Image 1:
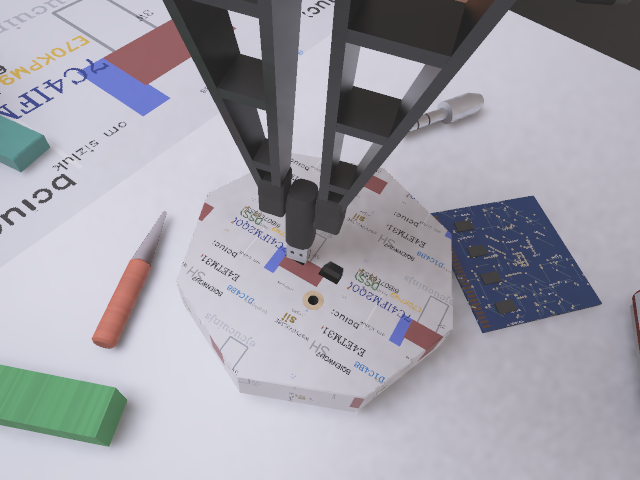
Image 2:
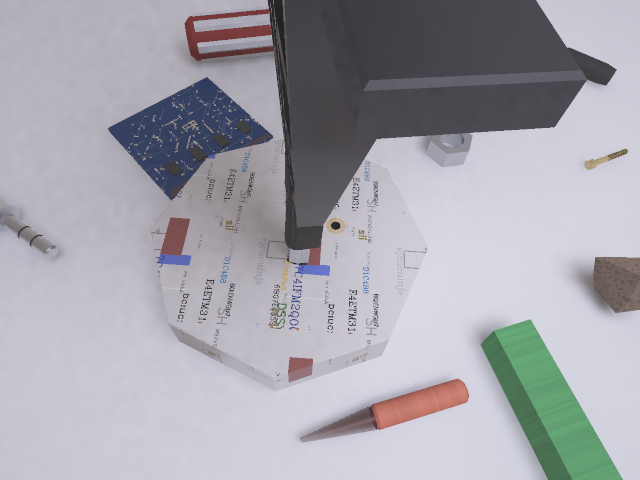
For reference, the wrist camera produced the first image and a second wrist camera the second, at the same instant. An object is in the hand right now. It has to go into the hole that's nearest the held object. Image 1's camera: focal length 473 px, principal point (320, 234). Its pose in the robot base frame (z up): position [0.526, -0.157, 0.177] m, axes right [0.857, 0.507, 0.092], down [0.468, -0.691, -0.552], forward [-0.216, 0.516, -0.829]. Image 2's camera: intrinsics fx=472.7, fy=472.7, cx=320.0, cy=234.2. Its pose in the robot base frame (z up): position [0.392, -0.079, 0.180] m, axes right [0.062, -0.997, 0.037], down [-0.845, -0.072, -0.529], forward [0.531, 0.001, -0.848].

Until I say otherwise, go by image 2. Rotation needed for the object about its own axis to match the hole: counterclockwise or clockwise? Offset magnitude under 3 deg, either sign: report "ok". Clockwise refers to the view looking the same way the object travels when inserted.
clockwise
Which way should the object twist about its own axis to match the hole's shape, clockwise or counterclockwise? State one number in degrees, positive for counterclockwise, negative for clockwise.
-12.4
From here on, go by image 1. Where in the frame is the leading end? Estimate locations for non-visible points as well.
(299, 252)
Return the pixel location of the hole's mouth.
(299, 253)
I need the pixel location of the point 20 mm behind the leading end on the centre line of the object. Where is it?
(301, 225)
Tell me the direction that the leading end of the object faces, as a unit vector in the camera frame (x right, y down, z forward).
[-0.07, 0.51, 0.86]
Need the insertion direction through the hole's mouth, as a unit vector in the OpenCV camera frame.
[-0.09, 0.55, 0.83]
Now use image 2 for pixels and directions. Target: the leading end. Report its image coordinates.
(297, 254)
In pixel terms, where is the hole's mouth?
(297, 255)
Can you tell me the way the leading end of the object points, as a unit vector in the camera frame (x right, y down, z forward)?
[-0.09, 0.53, 0.84]
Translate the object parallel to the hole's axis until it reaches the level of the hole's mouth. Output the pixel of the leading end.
(297, 255)
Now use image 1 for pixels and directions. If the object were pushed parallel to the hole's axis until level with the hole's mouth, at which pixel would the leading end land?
(299, 253)
